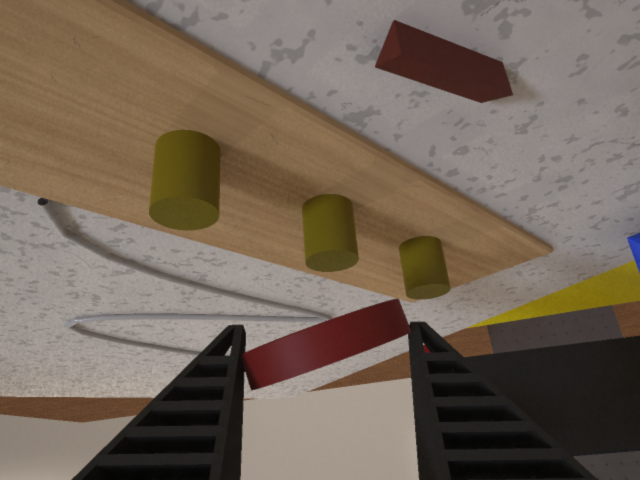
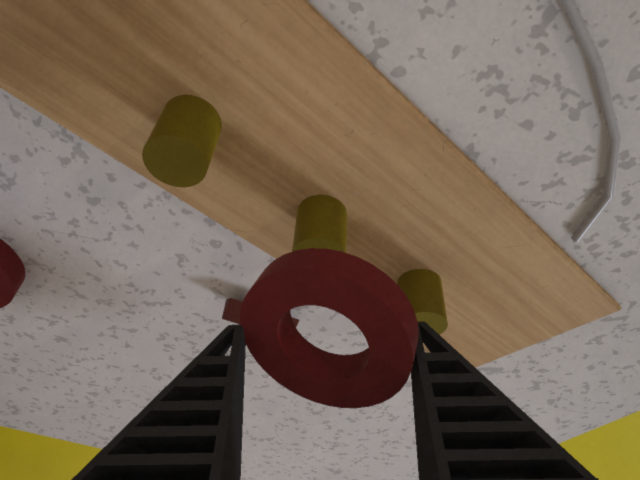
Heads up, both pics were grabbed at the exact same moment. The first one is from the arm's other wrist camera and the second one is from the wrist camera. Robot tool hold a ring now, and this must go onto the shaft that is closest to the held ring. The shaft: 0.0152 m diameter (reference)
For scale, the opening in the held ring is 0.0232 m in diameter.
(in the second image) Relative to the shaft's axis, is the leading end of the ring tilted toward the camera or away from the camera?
away
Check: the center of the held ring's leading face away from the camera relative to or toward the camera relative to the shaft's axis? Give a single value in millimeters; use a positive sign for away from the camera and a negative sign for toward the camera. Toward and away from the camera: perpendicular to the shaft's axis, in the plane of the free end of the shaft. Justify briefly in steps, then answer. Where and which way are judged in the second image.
The second image: leading end at [333, 320], shaft at [318, 256]
The first image: leading end at [320, 327], shaft at [332, 261]
Let g be the gap along the axis, d the offset away from the second image's camera, and s the offset to the right in the second image
s ≈ 4.8 mm
In the second image it looks 15.7 mm out along the axis: 0.74 g + 0.67 d - 0.02 s = 15.7
In the first image it looks 16.7 mm out along the axis: 0.92 g - 0.4 d - 0.04 s = 16.7
Solving: g = 19.3 mm, d = 2.2 mm
Answer: 2.2
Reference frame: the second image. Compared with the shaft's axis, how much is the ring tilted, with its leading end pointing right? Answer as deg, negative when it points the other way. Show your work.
Leading end at [333, 320]
10 mm back along its center line: [320, 347]
If it were straight, that would be at [331, 355]
The difference has a component of 11.5 px left
At about 4.2 px/mm, that's 11.5 / 4.2 = 2.7 mm
Its back end leans asin(2.7 / 10) = 16° that way, so its leading end points right
Answer: 16
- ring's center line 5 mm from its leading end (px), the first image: [326, 345]
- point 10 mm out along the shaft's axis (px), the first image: [335, 294]
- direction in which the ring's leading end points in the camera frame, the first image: [-0.33, -0.92, 0.20]
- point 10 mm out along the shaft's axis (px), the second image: [316, 285]
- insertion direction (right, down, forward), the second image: [0.05, -0.72, 0.69]
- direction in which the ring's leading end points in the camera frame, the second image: [0.32, -0.51, 0.80]
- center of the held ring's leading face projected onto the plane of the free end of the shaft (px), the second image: [335, 262]
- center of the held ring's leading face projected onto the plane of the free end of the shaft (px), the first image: [315, 259]
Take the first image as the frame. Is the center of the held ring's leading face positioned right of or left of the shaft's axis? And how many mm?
left, 4.6 mm
